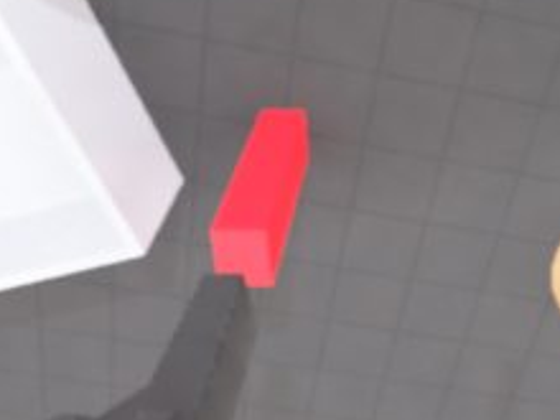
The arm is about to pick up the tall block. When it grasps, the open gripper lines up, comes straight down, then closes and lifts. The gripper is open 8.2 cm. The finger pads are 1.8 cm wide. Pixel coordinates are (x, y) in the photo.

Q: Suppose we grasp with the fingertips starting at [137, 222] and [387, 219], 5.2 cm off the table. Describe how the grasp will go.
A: It's held firmly, and lifts cleanly.
